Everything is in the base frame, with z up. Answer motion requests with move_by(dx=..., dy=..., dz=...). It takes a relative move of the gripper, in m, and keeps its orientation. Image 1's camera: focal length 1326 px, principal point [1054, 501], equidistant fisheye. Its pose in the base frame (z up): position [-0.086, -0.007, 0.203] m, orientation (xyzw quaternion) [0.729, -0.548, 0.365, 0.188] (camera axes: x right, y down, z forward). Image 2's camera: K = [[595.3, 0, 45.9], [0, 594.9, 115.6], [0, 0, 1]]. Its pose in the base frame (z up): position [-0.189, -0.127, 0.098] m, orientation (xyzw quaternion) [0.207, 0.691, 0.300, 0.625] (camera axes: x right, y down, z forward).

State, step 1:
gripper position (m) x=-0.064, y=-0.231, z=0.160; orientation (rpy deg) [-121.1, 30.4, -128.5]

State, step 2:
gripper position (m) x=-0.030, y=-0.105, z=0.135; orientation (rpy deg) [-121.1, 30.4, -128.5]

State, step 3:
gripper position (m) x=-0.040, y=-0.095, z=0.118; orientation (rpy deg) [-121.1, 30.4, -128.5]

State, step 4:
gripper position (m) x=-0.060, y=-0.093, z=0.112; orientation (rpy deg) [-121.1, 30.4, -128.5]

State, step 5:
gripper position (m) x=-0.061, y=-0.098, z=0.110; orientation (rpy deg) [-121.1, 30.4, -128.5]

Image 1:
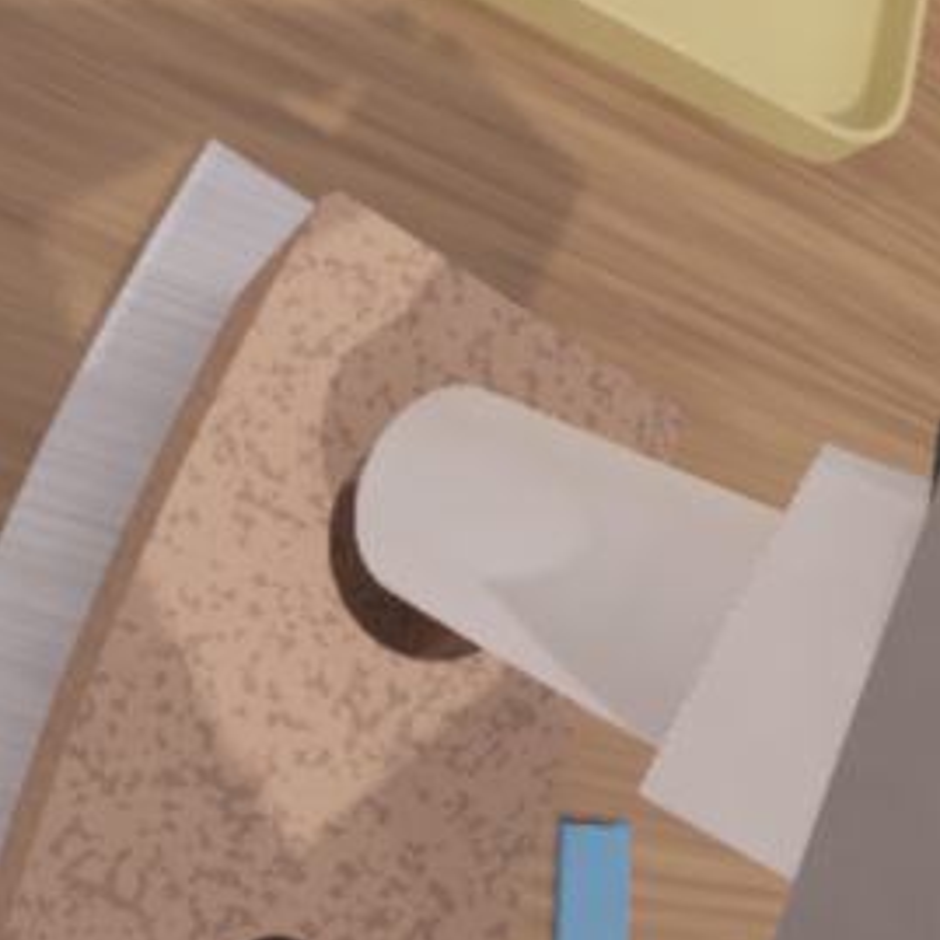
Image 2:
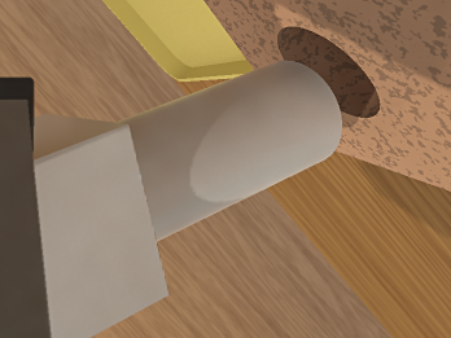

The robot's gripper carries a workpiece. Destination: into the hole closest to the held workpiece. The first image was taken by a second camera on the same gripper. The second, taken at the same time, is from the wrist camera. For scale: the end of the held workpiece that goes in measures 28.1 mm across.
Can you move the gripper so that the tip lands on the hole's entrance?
move_by(dx=-0.005, dy=-0.005, dz=-0.009)
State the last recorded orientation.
[-121.1, 30.4, -128.5]
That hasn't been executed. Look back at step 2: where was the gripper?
x=-0.030, y=-0.105, z=0.135
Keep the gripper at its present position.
move_by(dx=0.000, dy=0.000, dz=0.000)
